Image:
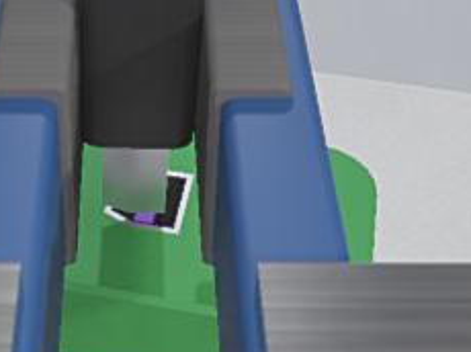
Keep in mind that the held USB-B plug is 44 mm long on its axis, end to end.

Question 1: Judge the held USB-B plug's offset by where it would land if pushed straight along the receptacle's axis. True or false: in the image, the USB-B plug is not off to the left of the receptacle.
False
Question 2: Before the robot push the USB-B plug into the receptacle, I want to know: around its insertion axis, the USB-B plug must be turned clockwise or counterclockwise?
Clockwise
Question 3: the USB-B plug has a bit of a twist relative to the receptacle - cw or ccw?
ccw
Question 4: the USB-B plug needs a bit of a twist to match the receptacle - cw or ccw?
cw
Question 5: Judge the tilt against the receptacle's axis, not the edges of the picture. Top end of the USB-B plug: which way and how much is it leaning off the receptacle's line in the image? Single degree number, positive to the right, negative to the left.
2°
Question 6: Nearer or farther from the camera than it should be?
nearer
